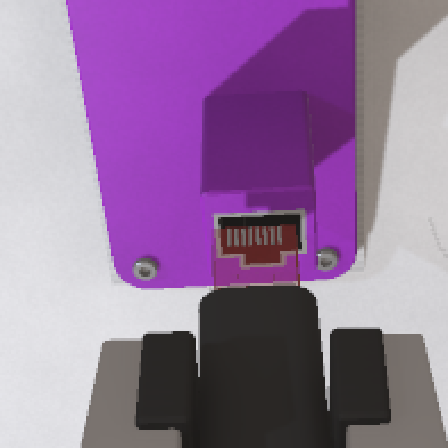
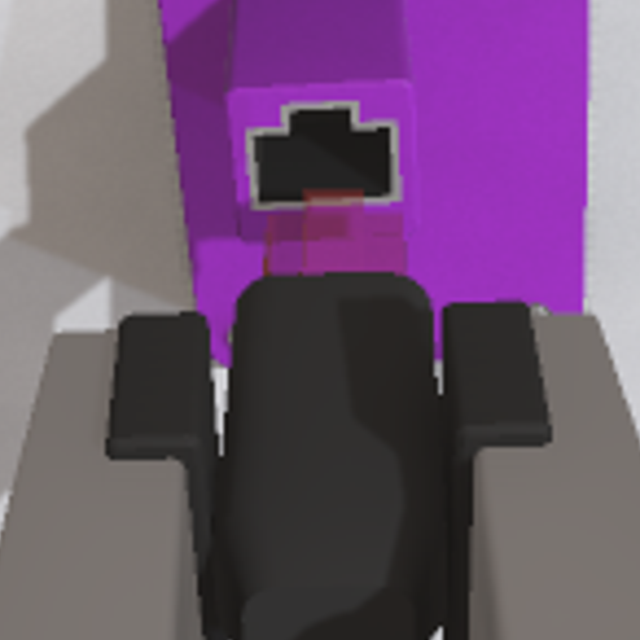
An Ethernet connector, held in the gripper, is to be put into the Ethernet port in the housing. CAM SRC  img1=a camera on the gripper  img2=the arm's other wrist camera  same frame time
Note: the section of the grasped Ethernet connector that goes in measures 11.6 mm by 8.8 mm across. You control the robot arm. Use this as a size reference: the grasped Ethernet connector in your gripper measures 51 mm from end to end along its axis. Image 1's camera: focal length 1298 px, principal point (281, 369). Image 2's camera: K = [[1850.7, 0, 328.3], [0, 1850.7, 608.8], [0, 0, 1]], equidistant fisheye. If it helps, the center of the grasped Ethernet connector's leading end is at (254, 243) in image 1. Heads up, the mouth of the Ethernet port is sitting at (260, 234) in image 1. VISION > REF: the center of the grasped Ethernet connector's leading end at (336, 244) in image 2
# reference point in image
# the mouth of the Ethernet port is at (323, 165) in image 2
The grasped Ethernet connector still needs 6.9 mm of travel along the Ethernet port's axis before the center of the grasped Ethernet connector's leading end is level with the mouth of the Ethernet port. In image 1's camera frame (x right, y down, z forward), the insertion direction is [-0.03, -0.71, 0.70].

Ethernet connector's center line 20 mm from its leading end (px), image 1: (259, 345)
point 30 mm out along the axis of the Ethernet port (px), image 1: (264, 381)
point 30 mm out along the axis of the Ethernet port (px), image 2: (327, 360)
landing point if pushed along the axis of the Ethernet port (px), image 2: (335, 204)
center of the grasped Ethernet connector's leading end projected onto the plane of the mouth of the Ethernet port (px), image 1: (253, 212)

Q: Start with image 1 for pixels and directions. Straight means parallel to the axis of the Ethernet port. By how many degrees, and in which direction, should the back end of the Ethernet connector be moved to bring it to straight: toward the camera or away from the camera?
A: 2°, toward the camera

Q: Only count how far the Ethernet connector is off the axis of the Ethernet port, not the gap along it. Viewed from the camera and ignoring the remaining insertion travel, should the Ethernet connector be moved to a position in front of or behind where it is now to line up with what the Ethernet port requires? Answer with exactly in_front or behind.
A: behind

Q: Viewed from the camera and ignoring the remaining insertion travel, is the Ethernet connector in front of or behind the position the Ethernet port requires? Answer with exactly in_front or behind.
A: in_front

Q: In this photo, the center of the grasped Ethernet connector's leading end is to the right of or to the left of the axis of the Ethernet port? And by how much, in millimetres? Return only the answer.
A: 0.9 mm left
